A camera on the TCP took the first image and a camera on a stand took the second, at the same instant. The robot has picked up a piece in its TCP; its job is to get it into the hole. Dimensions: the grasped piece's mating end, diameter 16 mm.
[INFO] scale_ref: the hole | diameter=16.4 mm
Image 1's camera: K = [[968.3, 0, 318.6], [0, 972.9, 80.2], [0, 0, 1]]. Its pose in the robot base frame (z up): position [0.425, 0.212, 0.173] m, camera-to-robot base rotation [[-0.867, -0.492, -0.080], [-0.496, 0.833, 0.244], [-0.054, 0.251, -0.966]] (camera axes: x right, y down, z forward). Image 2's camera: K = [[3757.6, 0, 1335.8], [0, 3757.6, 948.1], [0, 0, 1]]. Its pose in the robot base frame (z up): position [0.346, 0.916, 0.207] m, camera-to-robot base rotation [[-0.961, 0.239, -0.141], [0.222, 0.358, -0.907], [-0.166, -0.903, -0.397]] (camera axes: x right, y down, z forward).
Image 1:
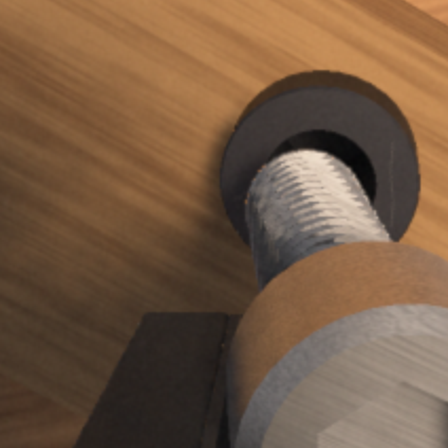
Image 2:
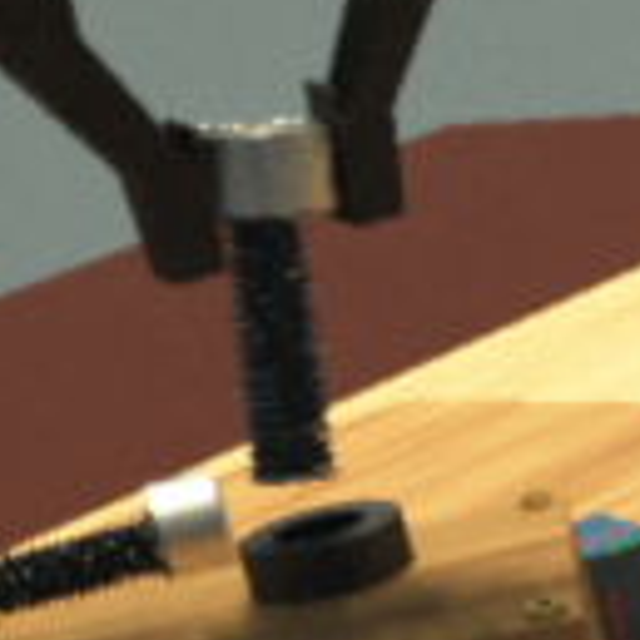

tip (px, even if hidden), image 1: (303, 204)
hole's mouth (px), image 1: (319, 184)
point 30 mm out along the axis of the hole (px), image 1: (305, 279)
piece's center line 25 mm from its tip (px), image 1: (331, 279)
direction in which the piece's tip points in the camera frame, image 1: [-0.14, -0.20, 0.97]
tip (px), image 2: (294, 479)
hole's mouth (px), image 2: (318, 526)
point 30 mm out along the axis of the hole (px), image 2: (270, 359)
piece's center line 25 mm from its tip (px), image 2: (276, 334)
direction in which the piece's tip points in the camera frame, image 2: [0.06, 0.97, 0.25]
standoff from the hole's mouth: 8.9 mm
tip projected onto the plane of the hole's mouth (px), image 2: (308, 528)
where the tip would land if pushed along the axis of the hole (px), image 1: (307, 180)
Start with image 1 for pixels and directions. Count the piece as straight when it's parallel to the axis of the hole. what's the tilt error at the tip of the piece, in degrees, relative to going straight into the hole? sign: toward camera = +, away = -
-4°
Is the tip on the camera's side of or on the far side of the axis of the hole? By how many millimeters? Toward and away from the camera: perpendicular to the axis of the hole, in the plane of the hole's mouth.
0.3 mm to the camera's side
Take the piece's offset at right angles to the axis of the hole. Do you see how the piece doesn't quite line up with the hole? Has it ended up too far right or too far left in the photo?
It's ended up too far left.
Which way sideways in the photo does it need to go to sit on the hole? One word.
right
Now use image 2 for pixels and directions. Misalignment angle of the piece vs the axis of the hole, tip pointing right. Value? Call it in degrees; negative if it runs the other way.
-9
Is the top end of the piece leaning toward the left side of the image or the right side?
Right side
